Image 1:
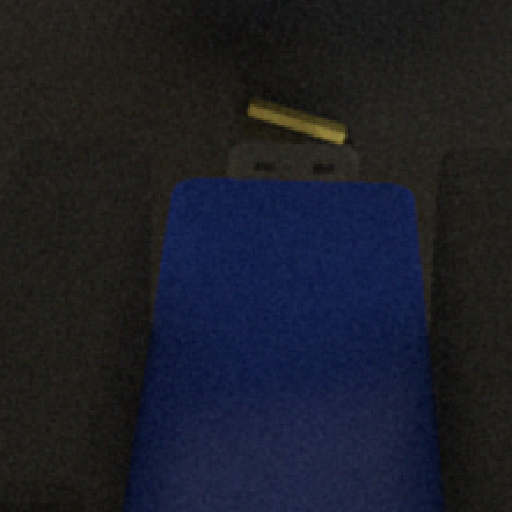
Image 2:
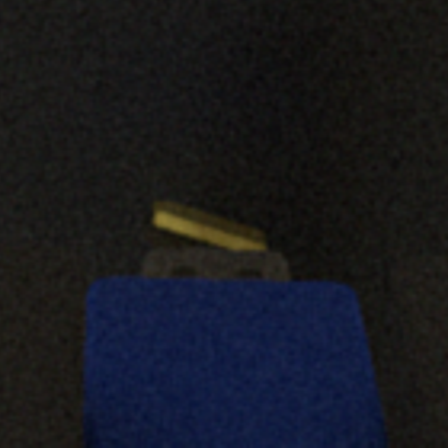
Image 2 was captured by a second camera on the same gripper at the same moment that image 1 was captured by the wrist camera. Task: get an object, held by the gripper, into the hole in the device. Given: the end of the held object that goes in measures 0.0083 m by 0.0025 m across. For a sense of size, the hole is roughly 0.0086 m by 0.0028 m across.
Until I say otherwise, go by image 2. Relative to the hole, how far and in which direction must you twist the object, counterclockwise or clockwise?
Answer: Twist it 17° clockwise.
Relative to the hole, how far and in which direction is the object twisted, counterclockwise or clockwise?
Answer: It's twisted 17° counterclockwise.
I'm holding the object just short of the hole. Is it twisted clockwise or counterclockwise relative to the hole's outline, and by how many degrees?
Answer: Counterclockwise, 17 degrees.
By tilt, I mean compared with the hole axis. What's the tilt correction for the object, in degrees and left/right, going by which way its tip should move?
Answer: 2° left
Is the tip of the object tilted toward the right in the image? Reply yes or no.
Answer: yes
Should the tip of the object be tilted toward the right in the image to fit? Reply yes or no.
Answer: no
